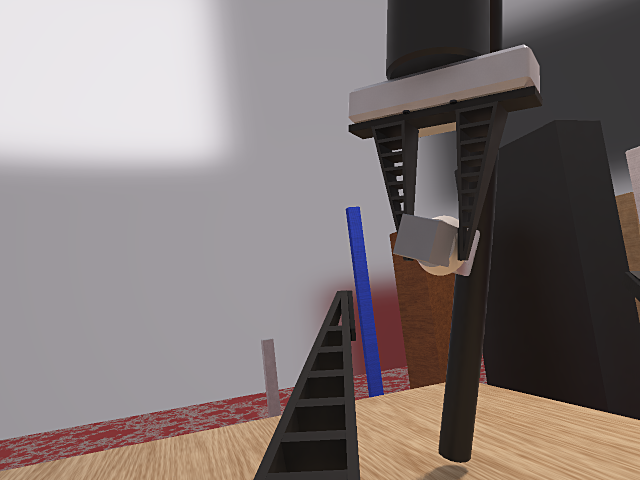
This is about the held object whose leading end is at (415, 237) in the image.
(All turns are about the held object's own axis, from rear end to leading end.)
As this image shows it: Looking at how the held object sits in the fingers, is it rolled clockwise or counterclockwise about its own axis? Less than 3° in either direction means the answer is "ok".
clockwise
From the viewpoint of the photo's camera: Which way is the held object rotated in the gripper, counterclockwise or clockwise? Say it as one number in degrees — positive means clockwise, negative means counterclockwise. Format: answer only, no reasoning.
14
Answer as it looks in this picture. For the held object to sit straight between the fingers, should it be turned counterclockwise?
yes
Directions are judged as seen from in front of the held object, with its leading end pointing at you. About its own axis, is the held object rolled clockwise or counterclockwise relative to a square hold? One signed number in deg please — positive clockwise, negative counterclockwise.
14
